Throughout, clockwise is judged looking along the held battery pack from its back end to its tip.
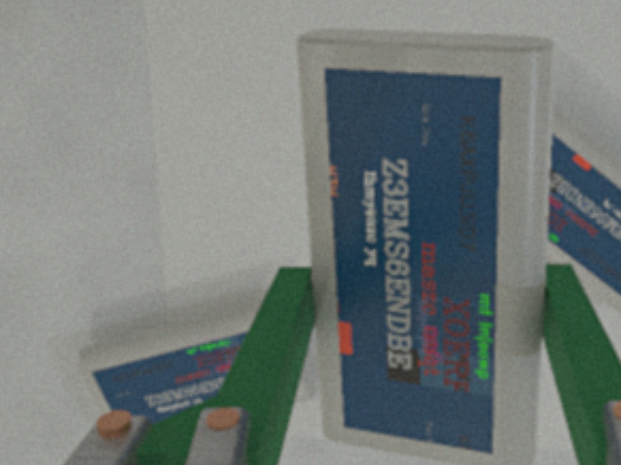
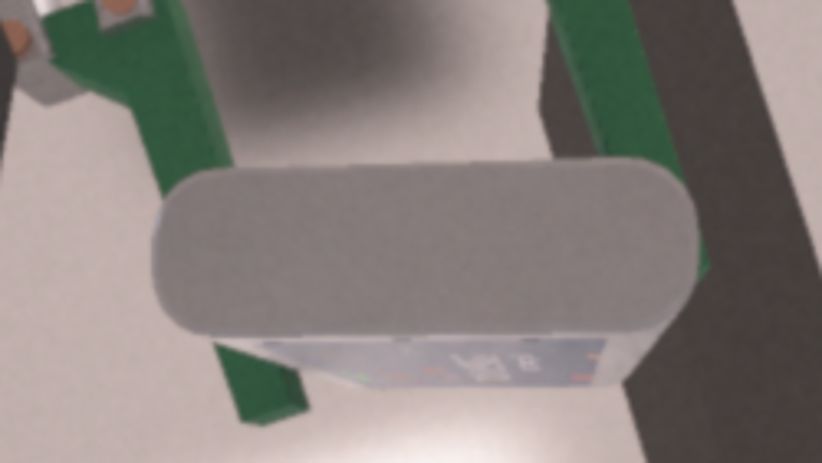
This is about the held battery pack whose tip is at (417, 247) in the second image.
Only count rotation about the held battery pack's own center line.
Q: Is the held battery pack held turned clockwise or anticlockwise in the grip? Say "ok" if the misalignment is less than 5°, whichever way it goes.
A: Anticlockwise
